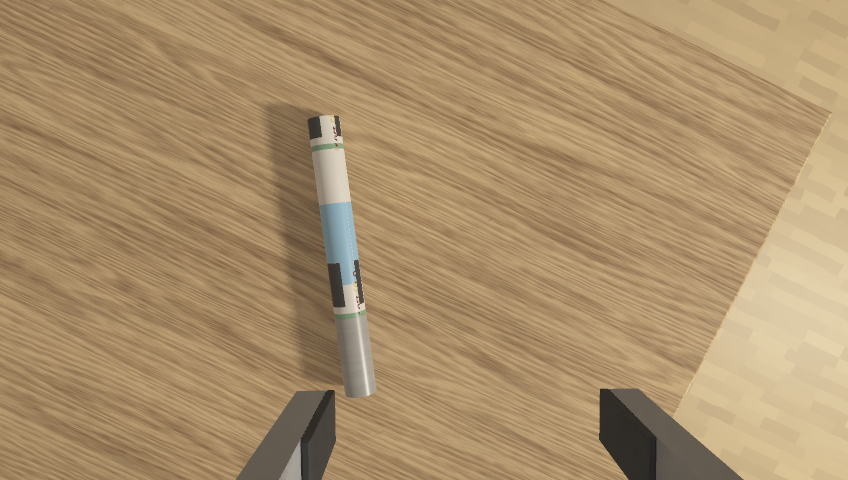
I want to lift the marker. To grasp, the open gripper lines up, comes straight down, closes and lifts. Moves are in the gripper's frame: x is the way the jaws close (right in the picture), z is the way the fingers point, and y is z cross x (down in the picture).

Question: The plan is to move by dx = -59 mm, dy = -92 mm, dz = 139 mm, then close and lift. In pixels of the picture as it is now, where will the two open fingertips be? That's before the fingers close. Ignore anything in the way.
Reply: (257, 123) and (391, 122)

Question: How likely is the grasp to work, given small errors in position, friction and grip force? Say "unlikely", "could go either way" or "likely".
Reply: unlikely

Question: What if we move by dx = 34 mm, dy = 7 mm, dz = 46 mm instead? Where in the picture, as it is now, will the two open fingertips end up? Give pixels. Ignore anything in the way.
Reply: (460, 383) and (657, 382)

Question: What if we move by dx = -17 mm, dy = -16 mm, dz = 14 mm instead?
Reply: (281, 337) and (521, 335)

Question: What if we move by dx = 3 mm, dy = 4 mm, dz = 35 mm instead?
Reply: (363, 385) and (572, 384)

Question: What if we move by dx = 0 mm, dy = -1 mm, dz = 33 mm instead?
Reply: (353, 371) and (564, 369)

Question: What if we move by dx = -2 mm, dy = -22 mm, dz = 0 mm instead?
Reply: (326, 329) and (592, 327)

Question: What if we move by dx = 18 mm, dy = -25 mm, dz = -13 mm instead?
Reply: (407, 326) and (701, 324)
